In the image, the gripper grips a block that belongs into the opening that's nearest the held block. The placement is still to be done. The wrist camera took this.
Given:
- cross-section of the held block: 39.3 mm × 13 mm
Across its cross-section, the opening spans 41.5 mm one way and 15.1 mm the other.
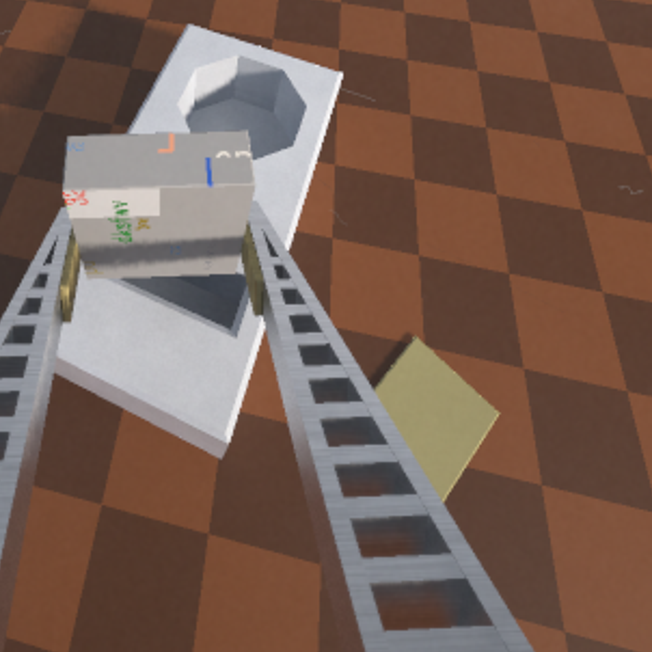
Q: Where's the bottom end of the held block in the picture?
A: x=161, y=252
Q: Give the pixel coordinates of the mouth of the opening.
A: x=171, y=269
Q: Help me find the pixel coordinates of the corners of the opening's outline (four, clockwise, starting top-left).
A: x=117, y=218, x=249, y=274, x=231, y=327, x=93, y=265
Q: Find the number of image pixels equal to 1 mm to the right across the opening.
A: 3.5
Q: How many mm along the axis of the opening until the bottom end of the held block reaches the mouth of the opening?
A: 9 mm
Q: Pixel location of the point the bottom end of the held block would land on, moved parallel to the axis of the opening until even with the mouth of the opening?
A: x=161, y=265
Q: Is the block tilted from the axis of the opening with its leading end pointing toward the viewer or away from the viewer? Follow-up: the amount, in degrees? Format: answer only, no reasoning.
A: 0.0°
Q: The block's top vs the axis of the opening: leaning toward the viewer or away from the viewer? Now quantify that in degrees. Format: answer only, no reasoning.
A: 0.0°
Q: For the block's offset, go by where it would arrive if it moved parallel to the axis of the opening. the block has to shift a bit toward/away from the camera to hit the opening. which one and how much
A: toward, 1 mm
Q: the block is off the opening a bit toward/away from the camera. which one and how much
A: away, 1 mm
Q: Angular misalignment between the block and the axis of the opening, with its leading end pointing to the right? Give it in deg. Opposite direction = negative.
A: 0.0
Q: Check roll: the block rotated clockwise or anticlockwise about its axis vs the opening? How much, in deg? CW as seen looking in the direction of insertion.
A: 25.7° anticlockwise
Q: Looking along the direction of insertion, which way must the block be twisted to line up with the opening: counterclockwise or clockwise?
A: clockwise
